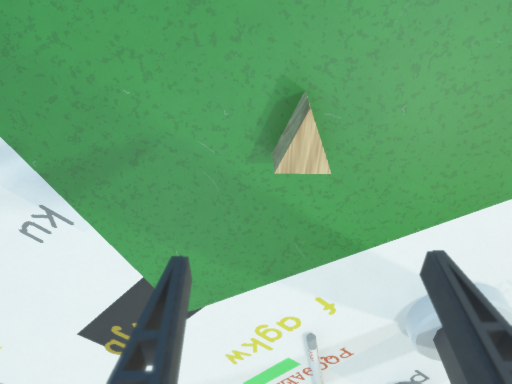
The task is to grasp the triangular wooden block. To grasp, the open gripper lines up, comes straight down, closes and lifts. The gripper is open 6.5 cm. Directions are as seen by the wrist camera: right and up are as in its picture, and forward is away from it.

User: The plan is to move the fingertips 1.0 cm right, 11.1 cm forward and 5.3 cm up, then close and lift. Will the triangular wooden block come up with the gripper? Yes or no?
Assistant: No

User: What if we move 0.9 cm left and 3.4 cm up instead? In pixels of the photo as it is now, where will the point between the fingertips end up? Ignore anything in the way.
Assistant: [274, 143]

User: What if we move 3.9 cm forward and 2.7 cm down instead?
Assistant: [293, 317]
